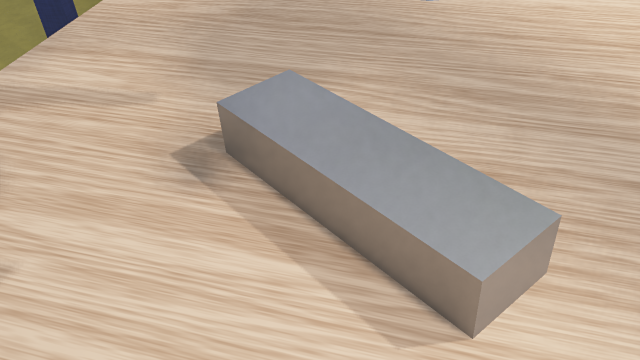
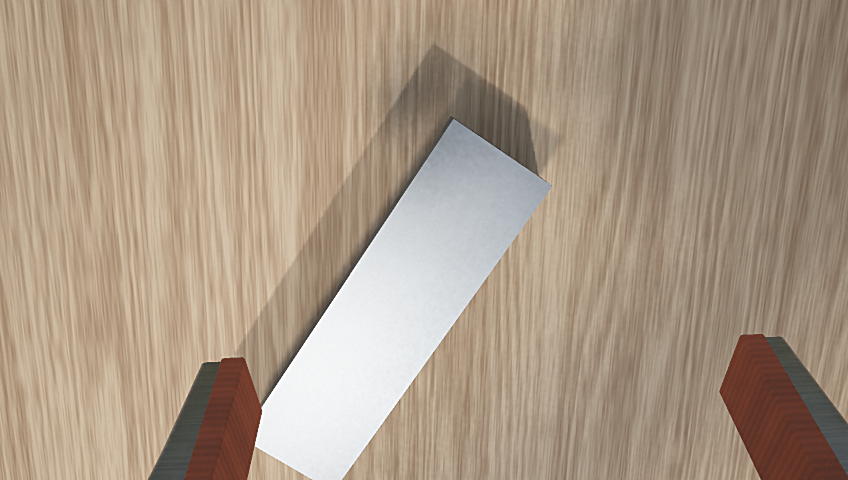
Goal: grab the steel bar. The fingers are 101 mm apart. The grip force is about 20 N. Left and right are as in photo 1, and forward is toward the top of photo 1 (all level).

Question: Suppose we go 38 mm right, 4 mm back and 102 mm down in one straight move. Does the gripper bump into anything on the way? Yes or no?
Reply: Yes
